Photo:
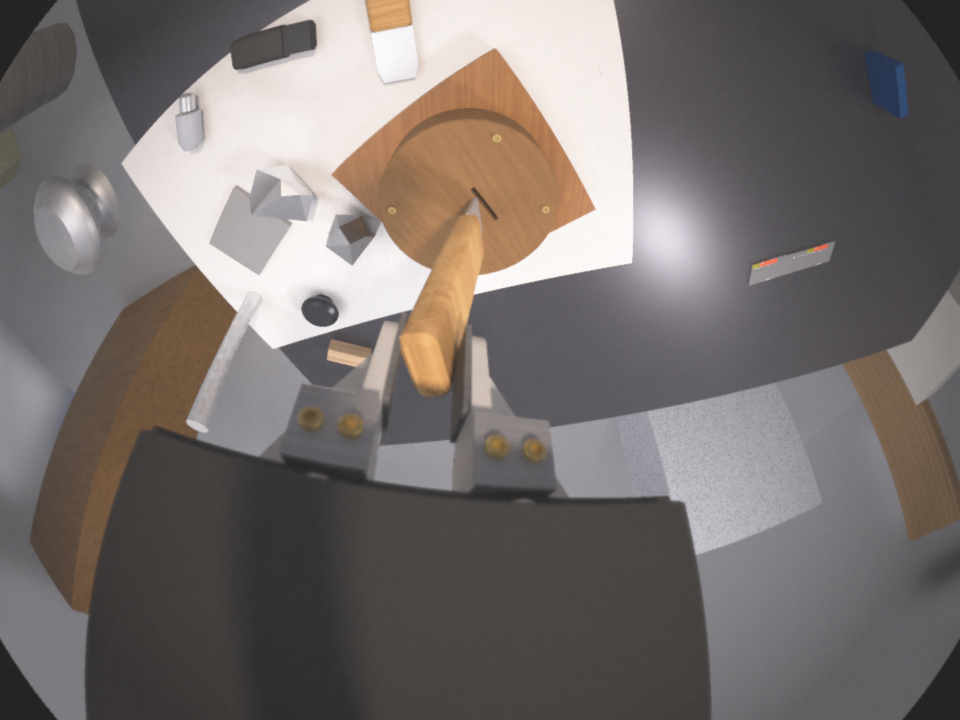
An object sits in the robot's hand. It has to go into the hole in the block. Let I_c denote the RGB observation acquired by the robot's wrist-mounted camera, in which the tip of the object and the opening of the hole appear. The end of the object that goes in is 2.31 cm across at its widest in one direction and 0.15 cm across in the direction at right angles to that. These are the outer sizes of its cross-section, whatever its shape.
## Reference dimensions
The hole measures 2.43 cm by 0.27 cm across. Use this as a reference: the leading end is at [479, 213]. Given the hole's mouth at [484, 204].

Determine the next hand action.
Tilt the object's back end 8° to the right and 10° away from the viewer, pivoting on its leading end. Roll it 26° anticlockwise, as seen from its back end. Shift the object 3.5 mm to the right and 4.3 mm toward the viewer. Then slide it straight in.
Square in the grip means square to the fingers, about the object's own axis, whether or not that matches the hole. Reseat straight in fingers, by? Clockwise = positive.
+23°
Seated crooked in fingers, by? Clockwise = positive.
-23°
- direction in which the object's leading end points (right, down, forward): [0.12, -0.68, 0.72]
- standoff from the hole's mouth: 2.7 mm
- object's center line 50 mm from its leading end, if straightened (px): [483, 267]
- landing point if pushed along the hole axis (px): [479, 211]
